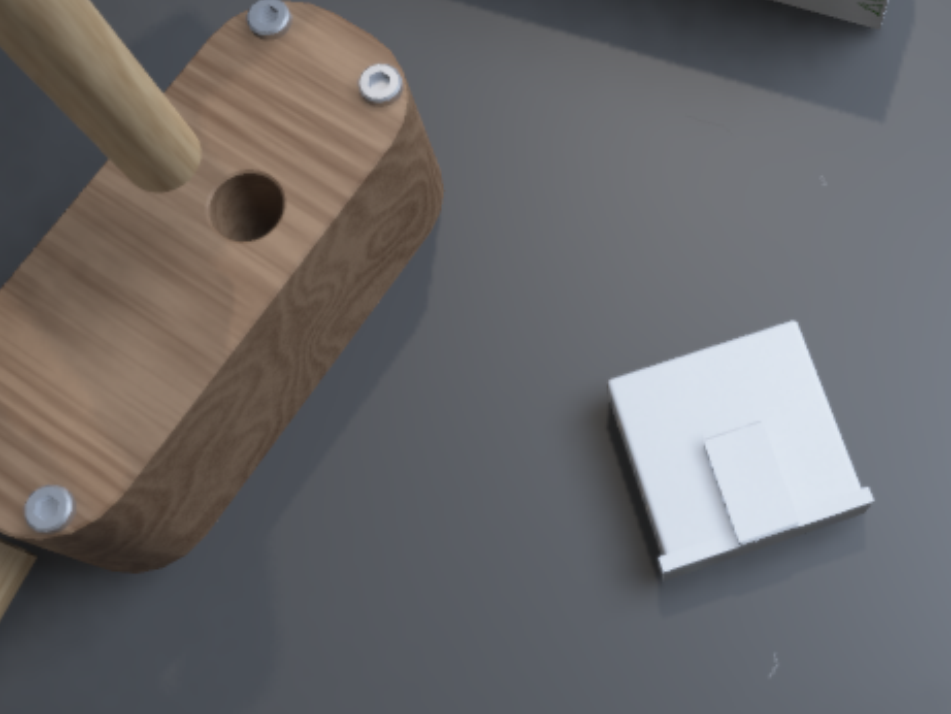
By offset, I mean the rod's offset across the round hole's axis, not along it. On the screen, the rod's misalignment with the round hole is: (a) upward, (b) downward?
(b) downward
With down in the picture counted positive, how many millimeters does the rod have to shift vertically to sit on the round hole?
-2.2 mm
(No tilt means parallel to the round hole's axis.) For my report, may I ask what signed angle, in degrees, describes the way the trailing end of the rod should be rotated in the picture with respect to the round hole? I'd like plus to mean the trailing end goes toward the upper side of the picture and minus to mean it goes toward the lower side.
+2.0°
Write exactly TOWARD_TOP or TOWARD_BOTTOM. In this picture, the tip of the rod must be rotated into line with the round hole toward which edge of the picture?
TOWARD_BOTTOM
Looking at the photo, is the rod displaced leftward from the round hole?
Yes
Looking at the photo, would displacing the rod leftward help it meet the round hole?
No
